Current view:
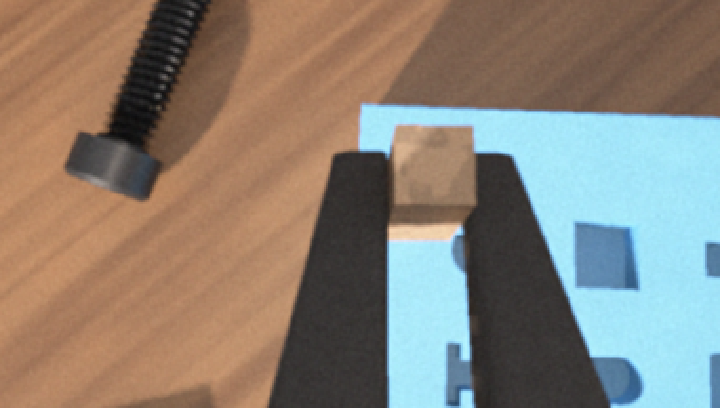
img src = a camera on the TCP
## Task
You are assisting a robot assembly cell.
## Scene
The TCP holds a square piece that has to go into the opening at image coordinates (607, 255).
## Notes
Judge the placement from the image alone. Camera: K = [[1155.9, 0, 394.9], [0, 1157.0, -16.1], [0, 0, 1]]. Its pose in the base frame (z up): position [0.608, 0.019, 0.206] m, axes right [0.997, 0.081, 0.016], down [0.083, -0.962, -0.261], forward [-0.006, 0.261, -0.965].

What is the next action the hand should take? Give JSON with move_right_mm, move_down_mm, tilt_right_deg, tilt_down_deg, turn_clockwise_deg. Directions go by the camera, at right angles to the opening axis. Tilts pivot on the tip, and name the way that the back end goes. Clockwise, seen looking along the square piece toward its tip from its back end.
{"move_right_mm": 30.3, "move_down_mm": 5.5, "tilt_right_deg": -2, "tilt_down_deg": 4, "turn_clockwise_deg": 2}

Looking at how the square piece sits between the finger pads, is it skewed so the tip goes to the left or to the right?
left

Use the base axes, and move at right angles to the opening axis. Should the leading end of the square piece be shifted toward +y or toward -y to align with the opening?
-y

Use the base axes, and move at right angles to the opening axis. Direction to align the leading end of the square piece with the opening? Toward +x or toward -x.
+x

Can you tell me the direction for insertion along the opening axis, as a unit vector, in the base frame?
[0.00, 0.00, -1.00]

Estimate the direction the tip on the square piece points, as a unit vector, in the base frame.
[-0.03, -0.08, -1.00]

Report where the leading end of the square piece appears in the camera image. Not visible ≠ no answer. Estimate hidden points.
(416,208)

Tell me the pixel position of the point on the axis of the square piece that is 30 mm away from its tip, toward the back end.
(433,167)

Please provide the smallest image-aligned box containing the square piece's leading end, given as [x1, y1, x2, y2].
[383, 175, 448, 241]

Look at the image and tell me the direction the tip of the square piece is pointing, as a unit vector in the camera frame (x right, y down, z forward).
[-0.05, 0.33, 0.94]

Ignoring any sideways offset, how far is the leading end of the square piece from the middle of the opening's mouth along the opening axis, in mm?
Unclear from nearly end-on: roughly 14 to 34 mm. A look from the side would settle it.

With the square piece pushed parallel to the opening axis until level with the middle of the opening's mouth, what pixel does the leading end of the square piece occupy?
(411,219)

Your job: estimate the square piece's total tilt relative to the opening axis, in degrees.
5°

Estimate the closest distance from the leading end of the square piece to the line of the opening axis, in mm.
30.8 mm
